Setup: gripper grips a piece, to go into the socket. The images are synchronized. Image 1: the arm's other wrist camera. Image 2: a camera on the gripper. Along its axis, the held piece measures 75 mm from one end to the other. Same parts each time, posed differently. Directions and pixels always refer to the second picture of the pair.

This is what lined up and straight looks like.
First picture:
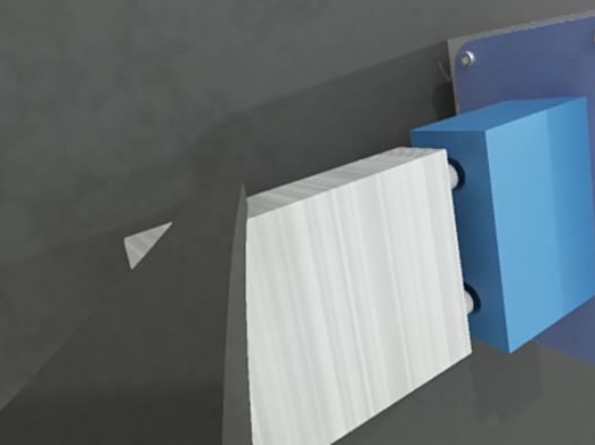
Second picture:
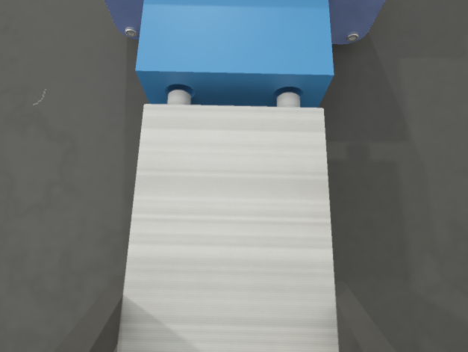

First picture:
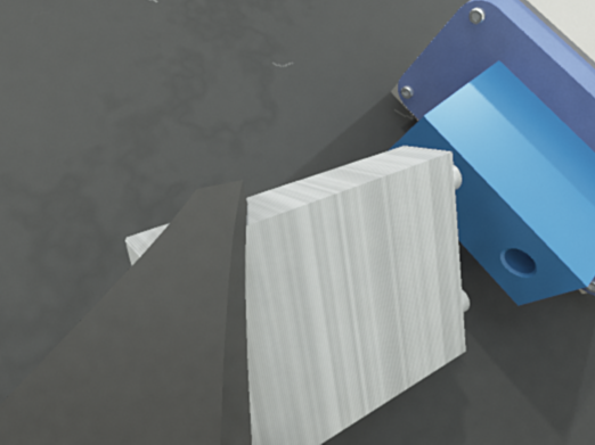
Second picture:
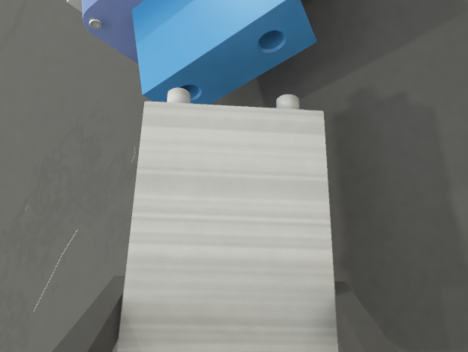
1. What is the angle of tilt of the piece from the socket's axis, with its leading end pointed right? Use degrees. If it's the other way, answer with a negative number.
+14
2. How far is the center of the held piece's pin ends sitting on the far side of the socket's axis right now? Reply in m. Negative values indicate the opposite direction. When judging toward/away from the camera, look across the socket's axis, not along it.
-0.002
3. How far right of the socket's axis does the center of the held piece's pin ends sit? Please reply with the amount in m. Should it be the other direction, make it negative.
0.000
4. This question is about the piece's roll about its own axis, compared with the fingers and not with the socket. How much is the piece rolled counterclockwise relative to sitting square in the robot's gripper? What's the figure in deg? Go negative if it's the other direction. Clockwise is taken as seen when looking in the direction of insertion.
-4
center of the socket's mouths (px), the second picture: (227, 69)
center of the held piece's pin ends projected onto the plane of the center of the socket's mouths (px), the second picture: (225, 64)

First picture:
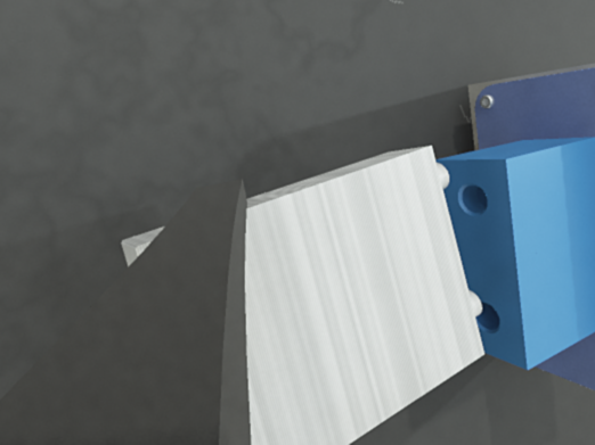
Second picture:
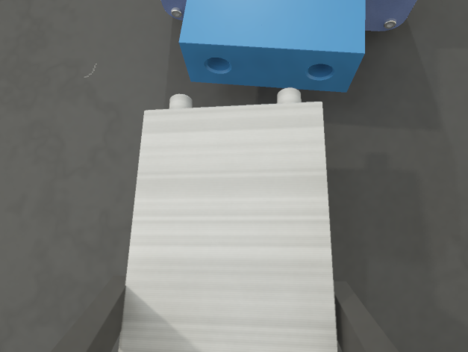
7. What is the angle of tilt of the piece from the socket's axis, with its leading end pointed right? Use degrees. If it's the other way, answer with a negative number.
-5
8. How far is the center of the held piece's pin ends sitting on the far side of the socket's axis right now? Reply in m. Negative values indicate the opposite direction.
-0.004
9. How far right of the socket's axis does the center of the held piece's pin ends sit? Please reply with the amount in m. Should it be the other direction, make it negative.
-0.010
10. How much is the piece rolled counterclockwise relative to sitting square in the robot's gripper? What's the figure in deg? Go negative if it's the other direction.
+8
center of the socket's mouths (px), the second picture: (268, 69)
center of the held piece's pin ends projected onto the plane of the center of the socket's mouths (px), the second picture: (238, 58)

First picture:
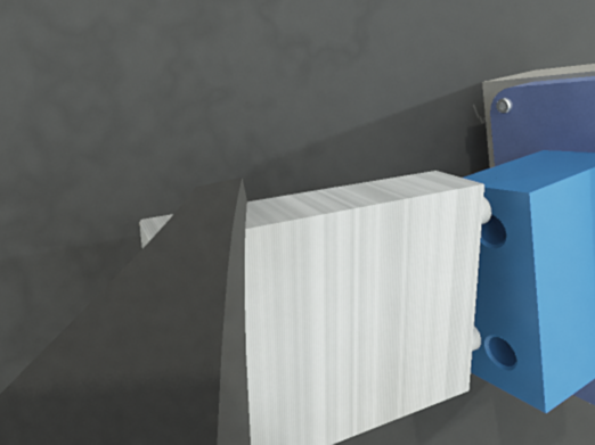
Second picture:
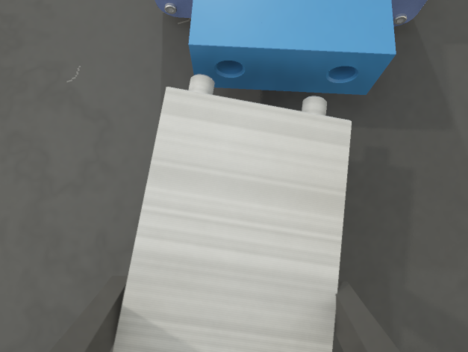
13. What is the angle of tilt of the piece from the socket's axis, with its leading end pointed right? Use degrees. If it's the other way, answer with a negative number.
+6
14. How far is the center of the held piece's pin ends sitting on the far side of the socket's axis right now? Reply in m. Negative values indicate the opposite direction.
-0.001
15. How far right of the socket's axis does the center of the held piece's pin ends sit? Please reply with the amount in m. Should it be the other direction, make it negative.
-0.007
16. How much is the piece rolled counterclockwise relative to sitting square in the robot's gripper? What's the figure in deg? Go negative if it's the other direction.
-6
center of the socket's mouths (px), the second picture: (285, 72)
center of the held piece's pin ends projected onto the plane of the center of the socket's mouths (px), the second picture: (260, 70)

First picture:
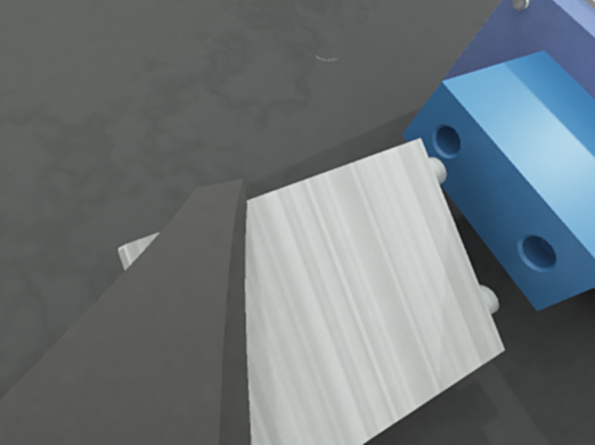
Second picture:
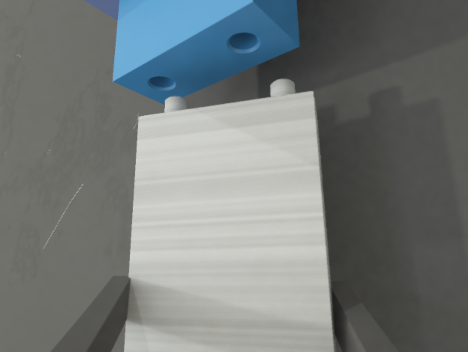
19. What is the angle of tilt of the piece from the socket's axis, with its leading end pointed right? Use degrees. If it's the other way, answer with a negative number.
0
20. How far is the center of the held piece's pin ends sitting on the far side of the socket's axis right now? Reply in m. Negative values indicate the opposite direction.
+0.003
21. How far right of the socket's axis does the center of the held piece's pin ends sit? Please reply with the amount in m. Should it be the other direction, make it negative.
+0.008
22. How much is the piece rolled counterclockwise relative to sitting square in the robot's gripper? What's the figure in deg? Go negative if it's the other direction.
+17
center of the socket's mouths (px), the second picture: (198, 65)
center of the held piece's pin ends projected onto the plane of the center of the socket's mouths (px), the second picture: (226, 70)
